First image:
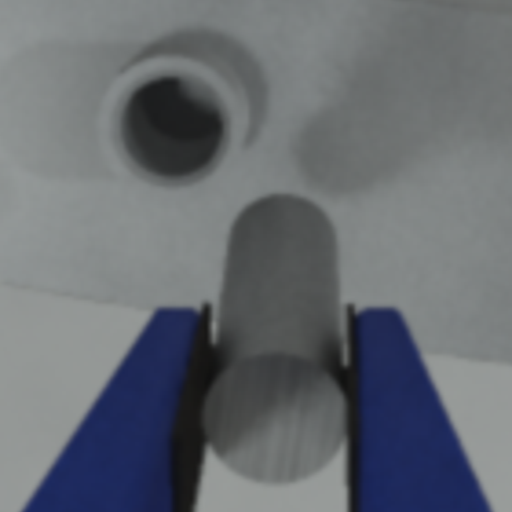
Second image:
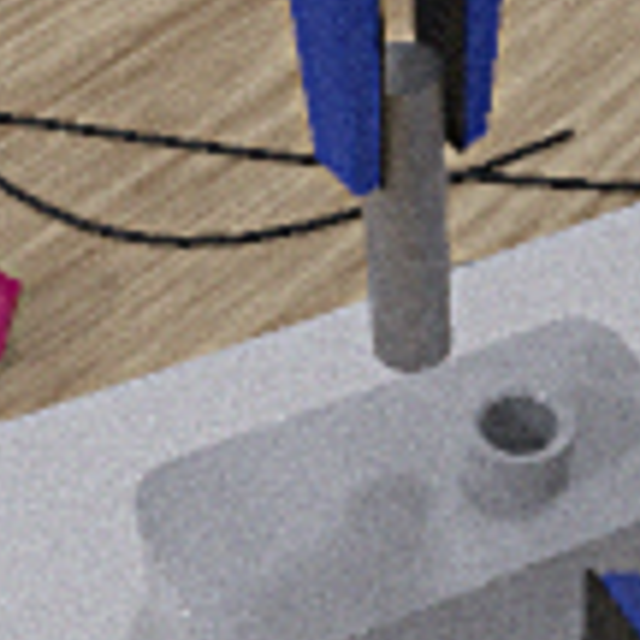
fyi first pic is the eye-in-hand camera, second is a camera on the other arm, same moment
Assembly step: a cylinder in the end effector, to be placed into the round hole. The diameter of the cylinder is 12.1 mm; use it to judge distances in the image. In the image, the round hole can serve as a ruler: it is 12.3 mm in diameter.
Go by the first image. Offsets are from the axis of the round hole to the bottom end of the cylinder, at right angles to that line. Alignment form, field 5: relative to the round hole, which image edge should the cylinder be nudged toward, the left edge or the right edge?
Left edge

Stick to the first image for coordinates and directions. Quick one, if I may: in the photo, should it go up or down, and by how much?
Up, 9.8 mm

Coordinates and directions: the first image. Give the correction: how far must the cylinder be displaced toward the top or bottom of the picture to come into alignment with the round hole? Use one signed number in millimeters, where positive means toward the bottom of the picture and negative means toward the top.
-9.8 mm

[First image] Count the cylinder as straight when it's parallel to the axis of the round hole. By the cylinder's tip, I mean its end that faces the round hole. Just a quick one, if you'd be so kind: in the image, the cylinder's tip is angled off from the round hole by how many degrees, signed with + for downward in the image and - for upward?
-2°

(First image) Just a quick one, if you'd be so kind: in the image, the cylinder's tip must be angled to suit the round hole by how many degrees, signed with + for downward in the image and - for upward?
+2°

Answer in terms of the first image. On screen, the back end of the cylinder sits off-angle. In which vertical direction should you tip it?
Up
